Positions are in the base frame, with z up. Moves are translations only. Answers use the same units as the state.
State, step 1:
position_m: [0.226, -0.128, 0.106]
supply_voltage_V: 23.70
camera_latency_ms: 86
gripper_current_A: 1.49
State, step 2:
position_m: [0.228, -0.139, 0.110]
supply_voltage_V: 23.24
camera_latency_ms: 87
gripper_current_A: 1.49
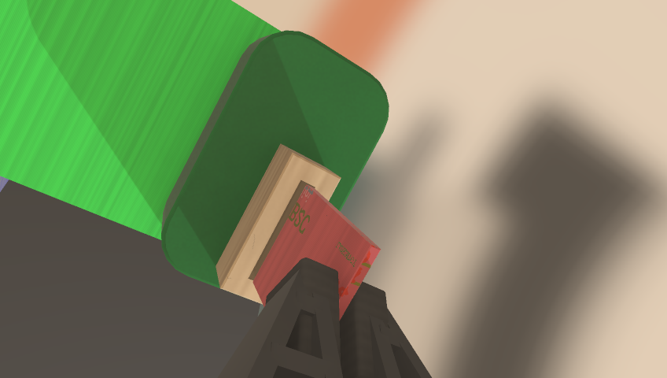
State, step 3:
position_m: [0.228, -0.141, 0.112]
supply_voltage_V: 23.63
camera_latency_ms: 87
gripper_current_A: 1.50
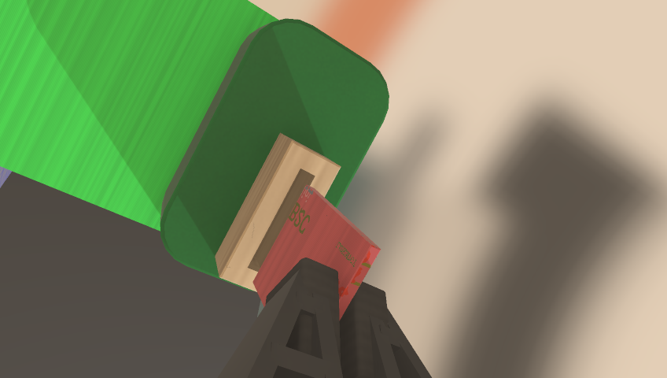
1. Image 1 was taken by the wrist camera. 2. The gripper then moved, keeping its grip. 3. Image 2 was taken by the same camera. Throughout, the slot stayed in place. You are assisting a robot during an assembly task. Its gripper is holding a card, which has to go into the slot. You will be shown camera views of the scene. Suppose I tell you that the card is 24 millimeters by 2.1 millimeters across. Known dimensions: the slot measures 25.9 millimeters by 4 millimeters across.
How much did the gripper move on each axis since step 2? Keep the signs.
[0.000, -0.002, 0.002]
